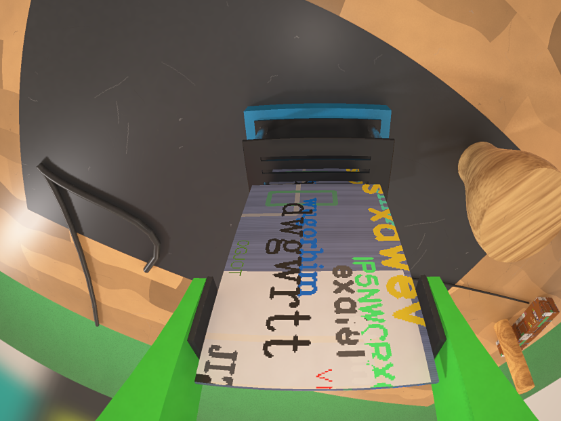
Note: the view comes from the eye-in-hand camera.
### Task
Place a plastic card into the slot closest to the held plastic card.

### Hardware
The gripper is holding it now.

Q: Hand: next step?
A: It's lined up and straight, so push it straight in.
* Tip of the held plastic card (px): (316, 184)
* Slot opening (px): (315, 157)
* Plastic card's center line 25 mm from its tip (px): (316, 219)
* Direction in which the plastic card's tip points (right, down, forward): [0.01, -0.65, 0.76]
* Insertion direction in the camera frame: [0.01, -0.65, 0.76]
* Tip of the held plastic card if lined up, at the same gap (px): (316, 184)
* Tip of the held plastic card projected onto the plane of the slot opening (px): (315, 157)
